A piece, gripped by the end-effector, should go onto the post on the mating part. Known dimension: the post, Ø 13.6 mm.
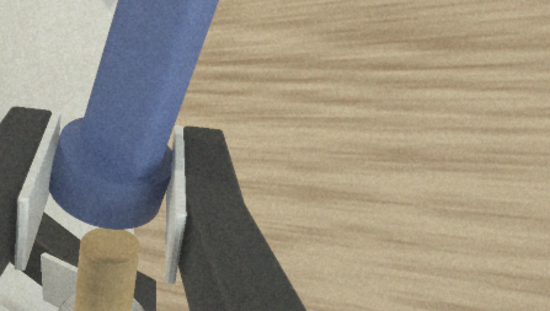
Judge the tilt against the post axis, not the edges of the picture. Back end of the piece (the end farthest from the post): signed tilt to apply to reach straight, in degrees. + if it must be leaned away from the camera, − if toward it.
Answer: 4°

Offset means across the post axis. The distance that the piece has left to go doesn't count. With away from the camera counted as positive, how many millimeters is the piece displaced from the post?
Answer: -4.7 mm

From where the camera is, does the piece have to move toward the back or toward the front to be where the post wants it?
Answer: back

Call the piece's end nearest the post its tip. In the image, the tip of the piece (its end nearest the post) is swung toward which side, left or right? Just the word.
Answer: left

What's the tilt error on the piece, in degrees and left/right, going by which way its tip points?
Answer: 10° left

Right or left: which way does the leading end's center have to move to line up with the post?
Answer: Right

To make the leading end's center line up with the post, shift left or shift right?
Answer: Right
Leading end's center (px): (104, 191)
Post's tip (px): (110, 244)
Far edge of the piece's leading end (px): (109, 159)
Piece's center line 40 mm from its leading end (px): (159, 22)
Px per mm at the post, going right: 4.4

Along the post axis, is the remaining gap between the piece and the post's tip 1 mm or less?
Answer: No
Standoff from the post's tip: 17.0 mm
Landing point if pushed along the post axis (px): (97, 257)
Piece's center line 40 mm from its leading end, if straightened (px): (124, 11)
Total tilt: 10 degrees
